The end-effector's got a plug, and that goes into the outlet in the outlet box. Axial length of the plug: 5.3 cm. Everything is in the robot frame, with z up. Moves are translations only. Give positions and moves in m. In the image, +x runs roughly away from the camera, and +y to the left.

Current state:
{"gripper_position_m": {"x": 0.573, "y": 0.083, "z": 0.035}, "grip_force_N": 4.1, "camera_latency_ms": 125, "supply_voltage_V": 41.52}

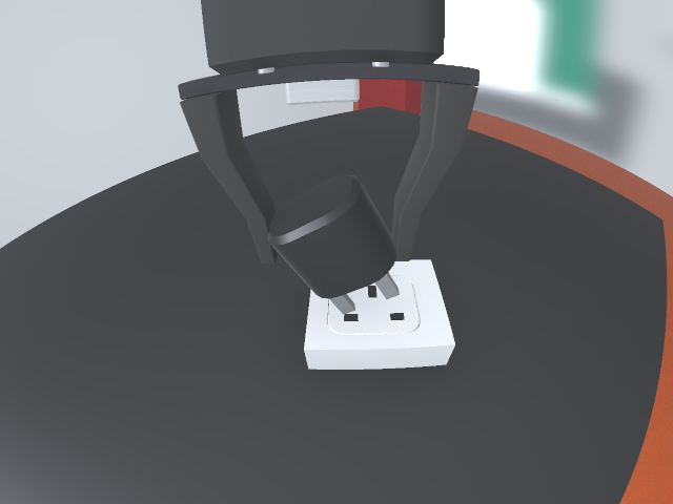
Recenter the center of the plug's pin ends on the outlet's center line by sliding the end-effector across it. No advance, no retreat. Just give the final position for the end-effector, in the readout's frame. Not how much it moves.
{"x": 0.571, "y": 0.081, "z": 0.035}
